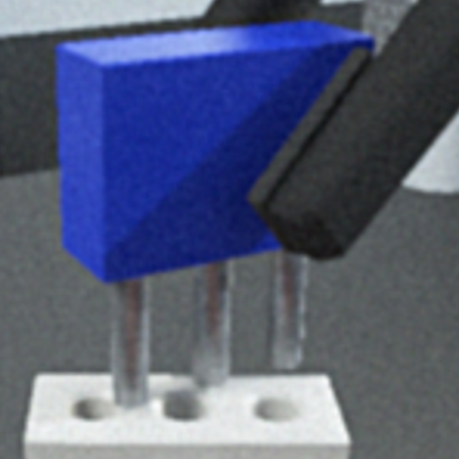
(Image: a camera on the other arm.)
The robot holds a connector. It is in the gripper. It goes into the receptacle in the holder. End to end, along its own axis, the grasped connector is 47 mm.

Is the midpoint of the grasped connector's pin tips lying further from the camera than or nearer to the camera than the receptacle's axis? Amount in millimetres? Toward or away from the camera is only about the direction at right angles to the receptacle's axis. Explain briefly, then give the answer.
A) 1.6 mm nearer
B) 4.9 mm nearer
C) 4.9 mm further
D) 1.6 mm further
Lower end at [209, 379], receptacle at [183, 405]
Gap along the axis ≈ 1.3 mm
Pushed straight in, it lands at [209, 388]
Its miss has a component of 18.7 px further from the camera
Scale that way ≈ 3.81 px/mm
Offset = 18.7 / 3.81 = 4.9 mm
=> C

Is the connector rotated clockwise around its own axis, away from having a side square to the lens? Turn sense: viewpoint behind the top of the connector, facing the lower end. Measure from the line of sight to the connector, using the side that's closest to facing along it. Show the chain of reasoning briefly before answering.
Across its lower end, its midline runs from [115, 403] to [295, 357]
Square to the camera, that would run from [106, 375] to [314, 384]
So it's rolled about 31° anticlockwise
=> no

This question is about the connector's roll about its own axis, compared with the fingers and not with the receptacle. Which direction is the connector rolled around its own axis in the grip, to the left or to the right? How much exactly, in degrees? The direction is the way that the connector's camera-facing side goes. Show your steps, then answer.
Across its lower end, its midline runs from [115, 403] to [295, 357]
Square in the fingers, that would run from [130, 415] to [279, 348]
So it's rolled about 14° to the left
=> left, 14°

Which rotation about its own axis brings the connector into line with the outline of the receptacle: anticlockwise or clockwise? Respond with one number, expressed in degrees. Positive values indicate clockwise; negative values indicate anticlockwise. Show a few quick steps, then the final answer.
Across its lower end, its midline runs from [115, 403] to [295, 357]
Matched to the receptacle, that would run from [105, 379] to [313, 379]
So it's rolled about 26° anticlockwise
=> 26

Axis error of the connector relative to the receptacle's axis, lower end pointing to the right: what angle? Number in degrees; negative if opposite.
0

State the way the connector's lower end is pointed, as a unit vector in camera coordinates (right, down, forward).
[0.01, 0.94, 0.34]
